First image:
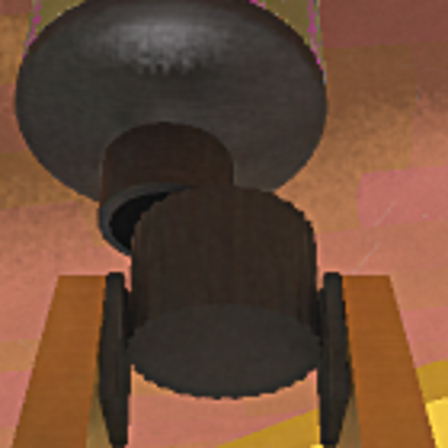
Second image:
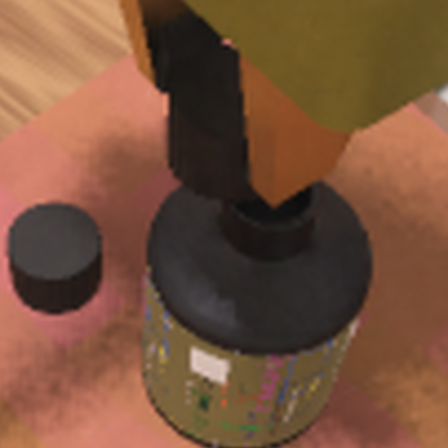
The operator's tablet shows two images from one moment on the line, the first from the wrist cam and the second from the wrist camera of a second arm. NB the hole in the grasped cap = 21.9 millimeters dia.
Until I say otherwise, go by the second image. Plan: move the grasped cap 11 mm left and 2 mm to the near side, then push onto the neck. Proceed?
No. That move goes the wrong way. Shift the grasped cap 11 mm right and 2 mm to the near side. Then push it straight on.
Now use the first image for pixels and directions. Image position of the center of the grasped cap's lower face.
(224, 242)
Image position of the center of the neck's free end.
(165, 227)
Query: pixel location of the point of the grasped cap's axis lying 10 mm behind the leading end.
(224, 301)
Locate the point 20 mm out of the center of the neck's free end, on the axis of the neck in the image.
(160, 341)
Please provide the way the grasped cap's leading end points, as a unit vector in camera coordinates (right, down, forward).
[0.00, -0.82, 0.57]
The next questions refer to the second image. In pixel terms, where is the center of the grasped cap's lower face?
(228, 152)
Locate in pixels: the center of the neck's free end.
(273, 188)
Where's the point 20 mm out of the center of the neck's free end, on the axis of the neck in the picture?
(286, 126)
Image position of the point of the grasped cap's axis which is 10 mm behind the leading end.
(232, 120)
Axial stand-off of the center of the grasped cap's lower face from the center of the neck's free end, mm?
7 mm
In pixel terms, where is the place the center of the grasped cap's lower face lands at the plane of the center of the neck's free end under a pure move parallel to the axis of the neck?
(225, 174)
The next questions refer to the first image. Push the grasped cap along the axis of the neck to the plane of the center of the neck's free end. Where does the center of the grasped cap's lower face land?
(224, 203)
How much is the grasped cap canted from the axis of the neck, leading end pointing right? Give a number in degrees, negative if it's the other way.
0.0
